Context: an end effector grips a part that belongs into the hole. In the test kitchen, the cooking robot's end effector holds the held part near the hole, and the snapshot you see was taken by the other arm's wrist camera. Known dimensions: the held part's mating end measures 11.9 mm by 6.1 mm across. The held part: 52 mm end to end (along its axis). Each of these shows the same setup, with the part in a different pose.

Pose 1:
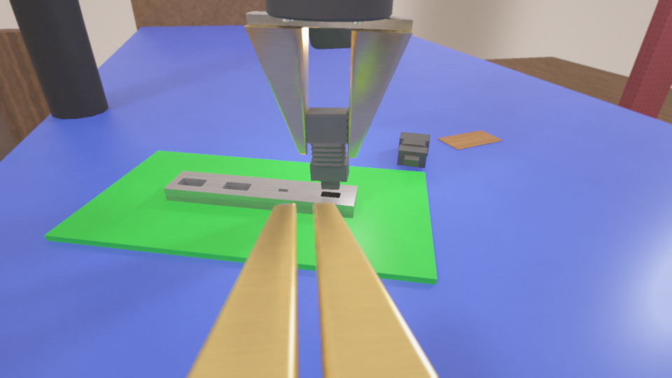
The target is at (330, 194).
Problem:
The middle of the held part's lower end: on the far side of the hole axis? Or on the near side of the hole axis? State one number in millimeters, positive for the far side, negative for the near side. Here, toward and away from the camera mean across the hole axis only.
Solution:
0
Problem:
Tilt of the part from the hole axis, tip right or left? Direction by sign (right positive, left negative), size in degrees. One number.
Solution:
3
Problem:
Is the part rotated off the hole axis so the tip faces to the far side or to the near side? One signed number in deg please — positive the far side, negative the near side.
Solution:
-1
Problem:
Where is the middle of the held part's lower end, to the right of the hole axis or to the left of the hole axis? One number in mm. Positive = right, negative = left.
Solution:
0
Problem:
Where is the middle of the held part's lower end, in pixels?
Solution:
(330, 187)
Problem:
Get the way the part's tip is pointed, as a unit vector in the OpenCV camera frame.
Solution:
[0.04, 0.87, 0.49]

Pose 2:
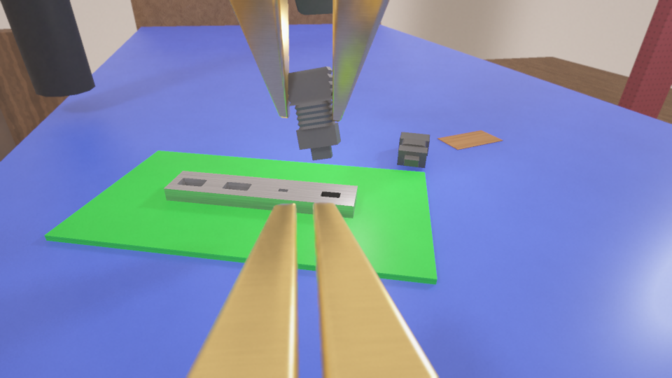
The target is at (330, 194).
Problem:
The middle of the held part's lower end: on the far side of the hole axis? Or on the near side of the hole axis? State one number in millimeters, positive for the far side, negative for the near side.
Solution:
-8
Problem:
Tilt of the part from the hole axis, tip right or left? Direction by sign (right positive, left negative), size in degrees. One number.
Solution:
10
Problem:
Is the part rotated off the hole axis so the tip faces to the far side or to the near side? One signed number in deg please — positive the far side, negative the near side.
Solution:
-15
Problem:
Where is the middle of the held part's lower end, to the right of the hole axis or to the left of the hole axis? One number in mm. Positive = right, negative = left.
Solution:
-5
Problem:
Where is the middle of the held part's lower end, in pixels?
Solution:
(322, 158)
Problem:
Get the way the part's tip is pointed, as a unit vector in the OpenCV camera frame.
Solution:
[0.16, 0.95, 0.25]

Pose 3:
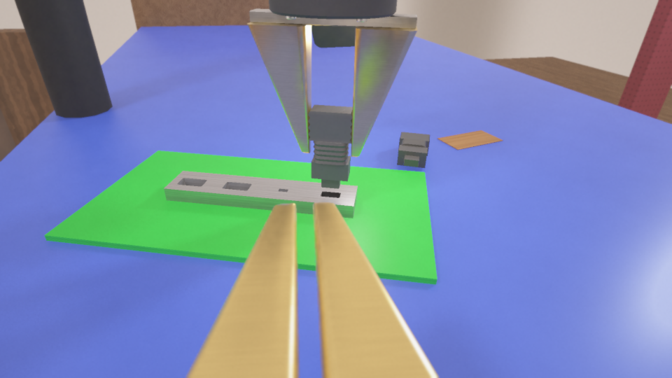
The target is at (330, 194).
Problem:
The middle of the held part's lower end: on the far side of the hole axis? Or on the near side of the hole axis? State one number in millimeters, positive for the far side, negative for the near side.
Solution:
0
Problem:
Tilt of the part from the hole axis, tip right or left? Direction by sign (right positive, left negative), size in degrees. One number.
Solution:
0
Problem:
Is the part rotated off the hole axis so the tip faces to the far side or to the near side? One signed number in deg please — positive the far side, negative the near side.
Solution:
0
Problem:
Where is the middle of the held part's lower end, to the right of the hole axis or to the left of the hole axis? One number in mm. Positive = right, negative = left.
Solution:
0
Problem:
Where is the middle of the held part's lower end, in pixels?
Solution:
(330, 186)
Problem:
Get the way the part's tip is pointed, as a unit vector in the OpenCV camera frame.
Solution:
[-0.02, 0.87, 0.50]

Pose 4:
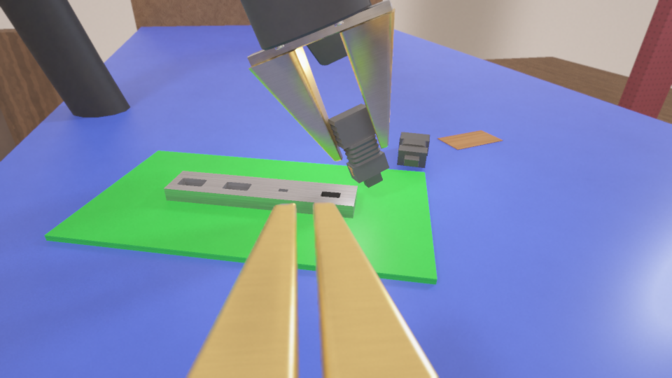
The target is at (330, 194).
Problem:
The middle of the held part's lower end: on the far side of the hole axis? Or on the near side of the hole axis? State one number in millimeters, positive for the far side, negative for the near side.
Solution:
11
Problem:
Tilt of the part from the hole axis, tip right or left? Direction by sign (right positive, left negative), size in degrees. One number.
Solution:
22
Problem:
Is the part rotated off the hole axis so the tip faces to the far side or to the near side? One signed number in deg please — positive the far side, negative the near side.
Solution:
-2
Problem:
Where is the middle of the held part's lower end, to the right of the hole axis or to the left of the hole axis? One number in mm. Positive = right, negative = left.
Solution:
29
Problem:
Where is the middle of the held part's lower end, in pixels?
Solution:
(374, 183)
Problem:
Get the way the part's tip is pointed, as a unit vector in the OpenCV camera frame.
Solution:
[0.35, 0.84, 0.42]

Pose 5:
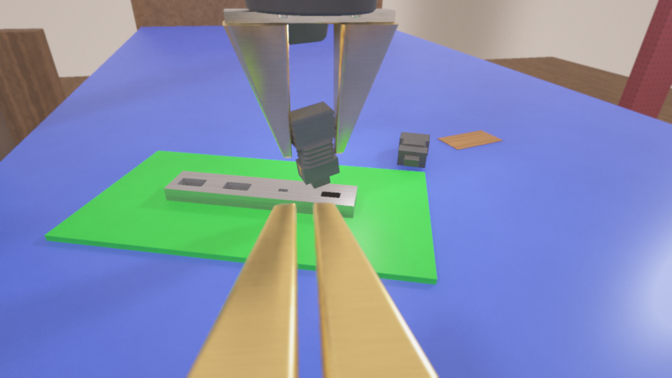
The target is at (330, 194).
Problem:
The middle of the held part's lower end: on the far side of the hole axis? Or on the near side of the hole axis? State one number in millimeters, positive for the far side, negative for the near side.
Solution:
-1
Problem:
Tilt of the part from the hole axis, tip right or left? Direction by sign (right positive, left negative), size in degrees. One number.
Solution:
7
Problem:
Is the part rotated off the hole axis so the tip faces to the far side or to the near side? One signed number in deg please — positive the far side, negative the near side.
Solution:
8
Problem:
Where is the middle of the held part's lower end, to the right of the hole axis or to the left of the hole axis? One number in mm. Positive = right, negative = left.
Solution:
-7
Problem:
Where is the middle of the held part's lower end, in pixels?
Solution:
(320, 183)
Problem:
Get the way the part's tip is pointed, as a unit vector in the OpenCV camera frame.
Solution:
[0.11, 0.78, 0.61]

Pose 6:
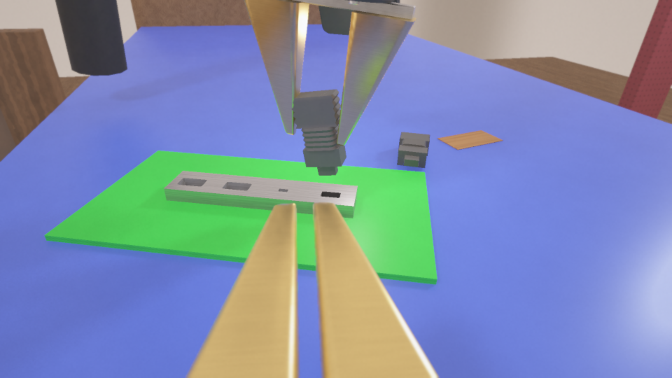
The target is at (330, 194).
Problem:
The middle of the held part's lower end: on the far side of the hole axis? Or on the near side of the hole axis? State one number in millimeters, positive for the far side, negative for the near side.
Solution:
0
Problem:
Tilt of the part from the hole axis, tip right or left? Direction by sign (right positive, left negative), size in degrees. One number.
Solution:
10
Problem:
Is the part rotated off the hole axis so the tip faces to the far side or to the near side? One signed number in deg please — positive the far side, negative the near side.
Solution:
-1
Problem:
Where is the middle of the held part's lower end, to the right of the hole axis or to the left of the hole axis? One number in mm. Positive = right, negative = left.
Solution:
-2
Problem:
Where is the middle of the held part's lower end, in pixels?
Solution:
(328, 173)
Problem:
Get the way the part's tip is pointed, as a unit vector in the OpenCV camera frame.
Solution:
[0.15, 0.87, 0.47]

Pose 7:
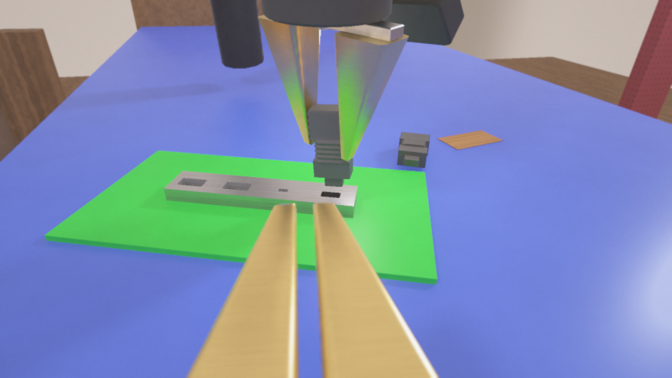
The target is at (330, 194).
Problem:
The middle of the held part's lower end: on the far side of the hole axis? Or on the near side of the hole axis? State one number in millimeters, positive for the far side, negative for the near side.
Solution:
1
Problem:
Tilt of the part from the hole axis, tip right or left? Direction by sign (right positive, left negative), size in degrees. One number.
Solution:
4
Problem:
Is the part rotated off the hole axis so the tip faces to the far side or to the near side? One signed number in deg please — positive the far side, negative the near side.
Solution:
-1
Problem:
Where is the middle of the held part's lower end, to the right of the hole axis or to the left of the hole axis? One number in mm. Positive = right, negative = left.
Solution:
2
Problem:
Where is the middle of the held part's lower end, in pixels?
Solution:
(334, 184)
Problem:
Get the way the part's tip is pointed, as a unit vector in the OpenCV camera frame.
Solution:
[0.04, 0.87, 0.49]

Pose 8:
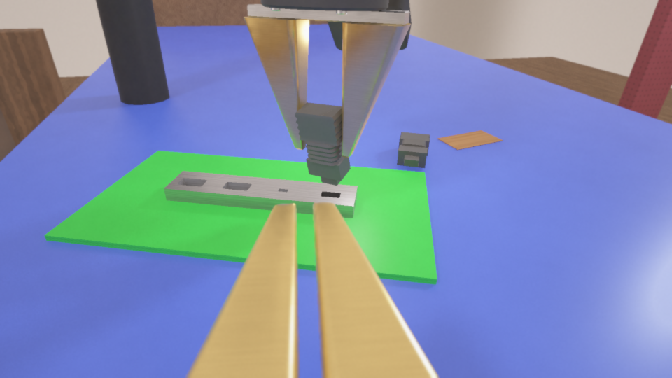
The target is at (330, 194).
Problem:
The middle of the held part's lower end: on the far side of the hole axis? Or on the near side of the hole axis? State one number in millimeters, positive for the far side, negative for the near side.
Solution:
0
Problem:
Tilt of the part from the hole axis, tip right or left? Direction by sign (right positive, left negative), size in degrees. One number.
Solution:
8
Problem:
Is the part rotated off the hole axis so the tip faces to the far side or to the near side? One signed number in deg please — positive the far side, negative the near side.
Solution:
9
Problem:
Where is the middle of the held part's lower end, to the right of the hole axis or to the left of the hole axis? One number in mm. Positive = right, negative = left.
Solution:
0
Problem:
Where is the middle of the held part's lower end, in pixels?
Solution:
(331, 181)
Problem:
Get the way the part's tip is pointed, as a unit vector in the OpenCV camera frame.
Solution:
[0.13, 0.77, 0.62]
